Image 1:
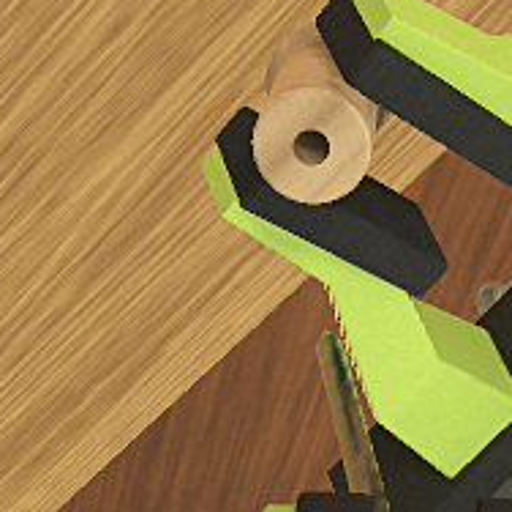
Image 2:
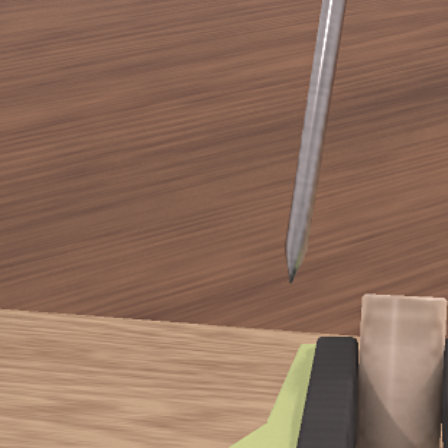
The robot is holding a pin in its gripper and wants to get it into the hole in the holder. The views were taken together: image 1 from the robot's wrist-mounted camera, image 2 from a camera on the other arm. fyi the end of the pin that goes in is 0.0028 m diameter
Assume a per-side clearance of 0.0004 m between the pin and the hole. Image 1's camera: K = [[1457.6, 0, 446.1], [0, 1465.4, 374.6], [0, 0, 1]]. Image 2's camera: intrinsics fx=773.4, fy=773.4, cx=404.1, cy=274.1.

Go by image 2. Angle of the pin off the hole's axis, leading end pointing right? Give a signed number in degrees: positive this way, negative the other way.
-6
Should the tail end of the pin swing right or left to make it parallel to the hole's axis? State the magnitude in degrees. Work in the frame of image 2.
left, 6°
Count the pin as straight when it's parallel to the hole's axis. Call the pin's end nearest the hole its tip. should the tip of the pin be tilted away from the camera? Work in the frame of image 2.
no
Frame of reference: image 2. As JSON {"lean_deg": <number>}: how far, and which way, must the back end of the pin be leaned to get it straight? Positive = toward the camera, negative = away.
{"lean_deg": -8}
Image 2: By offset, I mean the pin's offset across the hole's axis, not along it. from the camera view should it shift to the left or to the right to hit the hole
to the right
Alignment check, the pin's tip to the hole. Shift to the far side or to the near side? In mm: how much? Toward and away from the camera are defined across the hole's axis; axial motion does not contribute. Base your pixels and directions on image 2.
far side, 12.3 mm
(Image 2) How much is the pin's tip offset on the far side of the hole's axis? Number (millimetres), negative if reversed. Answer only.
-12.3
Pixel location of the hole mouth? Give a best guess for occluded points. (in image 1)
(311, 147)
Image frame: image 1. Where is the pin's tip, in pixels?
(325, 331)
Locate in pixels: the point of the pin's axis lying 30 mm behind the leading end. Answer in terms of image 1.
(362, 472)
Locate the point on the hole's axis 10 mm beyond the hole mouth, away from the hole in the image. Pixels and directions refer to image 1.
(301, 179)
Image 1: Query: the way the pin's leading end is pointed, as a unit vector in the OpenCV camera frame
[-0.18, -0.42, 0.89]
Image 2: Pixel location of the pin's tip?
(290, 282)
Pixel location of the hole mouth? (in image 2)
(404, 295)
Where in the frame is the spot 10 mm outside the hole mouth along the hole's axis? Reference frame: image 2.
(408, 223)
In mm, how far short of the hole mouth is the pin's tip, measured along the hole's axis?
0.9 mm
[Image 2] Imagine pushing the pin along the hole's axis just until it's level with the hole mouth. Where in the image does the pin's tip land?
(290, 290)
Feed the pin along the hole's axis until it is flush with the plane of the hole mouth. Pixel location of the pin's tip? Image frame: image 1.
(326, 328)
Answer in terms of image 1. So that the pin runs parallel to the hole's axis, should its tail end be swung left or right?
left
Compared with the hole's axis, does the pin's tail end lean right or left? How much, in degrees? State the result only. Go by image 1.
right, 10°
